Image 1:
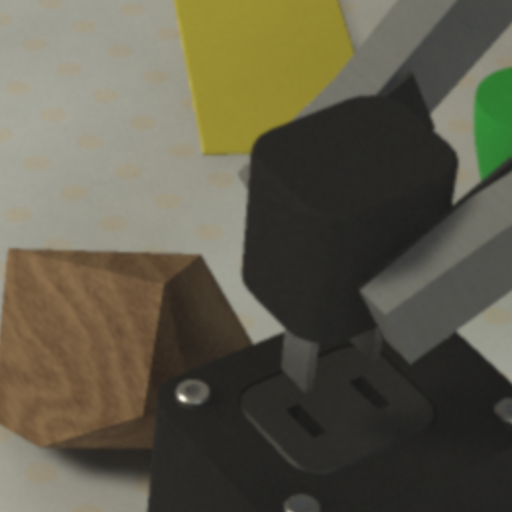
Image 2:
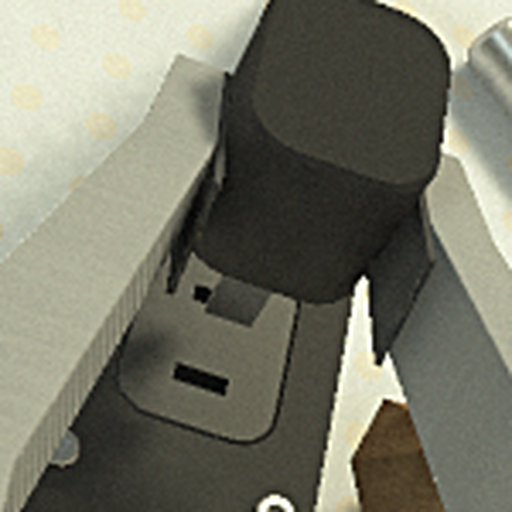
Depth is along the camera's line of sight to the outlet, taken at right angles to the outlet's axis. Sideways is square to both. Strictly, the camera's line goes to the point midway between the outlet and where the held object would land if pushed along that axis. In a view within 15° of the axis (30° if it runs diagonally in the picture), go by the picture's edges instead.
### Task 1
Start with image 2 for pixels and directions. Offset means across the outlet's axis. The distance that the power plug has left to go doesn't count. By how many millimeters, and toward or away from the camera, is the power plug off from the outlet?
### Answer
3.3 mm away from the camera.
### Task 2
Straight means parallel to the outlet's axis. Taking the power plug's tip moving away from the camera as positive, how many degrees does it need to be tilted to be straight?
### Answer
2°
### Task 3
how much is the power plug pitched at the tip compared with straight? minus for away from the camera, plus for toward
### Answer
+2°
